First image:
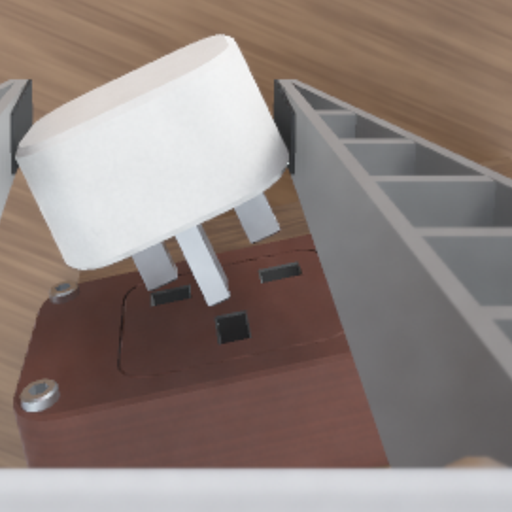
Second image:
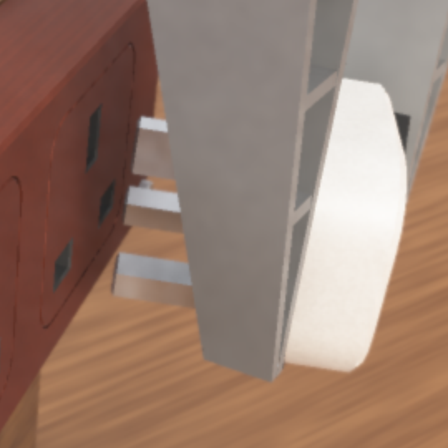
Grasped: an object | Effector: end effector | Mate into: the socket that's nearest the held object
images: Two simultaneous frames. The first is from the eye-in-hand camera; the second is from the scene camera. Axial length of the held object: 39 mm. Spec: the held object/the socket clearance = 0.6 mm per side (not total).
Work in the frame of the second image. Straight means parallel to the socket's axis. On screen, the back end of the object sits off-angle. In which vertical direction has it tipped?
Up

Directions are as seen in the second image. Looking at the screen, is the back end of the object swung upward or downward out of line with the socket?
upward

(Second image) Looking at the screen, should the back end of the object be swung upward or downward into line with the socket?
downward

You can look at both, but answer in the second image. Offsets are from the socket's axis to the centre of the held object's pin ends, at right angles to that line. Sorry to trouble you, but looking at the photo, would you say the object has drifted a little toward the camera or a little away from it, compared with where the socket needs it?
away

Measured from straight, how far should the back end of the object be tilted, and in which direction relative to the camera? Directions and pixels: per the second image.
13.0°, toward the camera

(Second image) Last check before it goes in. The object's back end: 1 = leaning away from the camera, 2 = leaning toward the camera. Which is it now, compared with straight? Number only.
1
